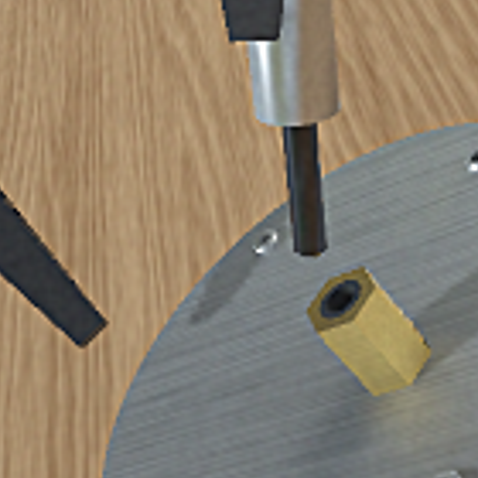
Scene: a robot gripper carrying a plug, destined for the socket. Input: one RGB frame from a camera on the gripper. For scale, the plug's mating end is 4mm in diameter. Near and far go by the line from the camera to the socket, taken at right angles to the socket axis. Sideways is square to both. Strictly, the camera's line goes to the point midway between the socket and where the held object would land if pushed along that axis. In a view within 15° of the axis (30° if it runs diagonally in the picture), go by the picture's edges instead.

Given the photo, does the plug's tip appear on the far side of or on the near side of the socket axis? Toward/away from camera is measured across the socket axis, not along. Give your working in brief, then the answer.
Tip at [311, 252], socket at [340, 299]
Gap along the axis ≈ 8.3 mm
Pushed straight in, it lands at [350, 297]
Its miss has a component of 5.2 px to the near side
Scale that way ≈ 4.65 px/mm
Offset = 5.2 / 4.65 = 1.1 mm
So: near side
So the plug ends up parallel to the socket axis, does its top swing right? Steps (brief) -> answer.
Tip at [311, 252]
30 mm back along its center line: [288, 7]
If it were straight, that would be at [153, 73]
The difference has a component of 145.4 px right
At about 9.2 px/mm, that's 145.4 / 9.2 = 15.8 mm
Its top leans asin(15.8 / 30) = 32° that way, so its tip points left
So: no
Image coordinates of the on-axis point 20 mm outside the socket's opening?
[242, 189]
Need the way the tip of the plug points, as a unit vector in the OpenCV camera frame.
[0.10, 0.92, 0.37]
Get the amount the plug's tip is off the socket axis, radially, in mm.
1.5
